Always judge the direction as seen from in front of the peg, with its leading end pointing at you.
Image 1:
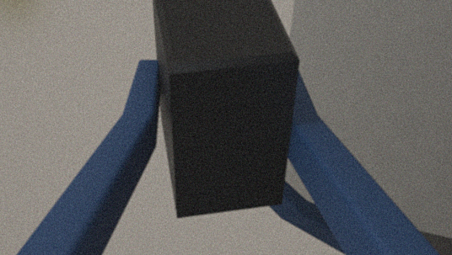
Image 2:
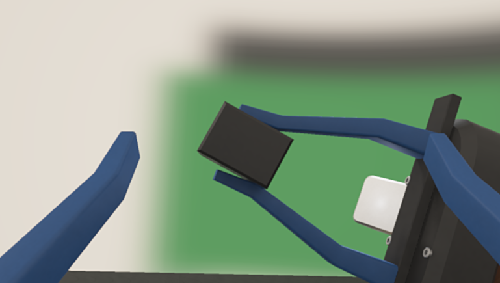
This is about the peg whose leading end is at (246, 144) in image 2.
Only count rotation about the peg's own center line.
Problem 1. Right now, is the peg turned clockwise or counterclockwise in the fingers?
clockwise
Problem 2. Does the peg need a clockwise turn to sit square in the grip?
no
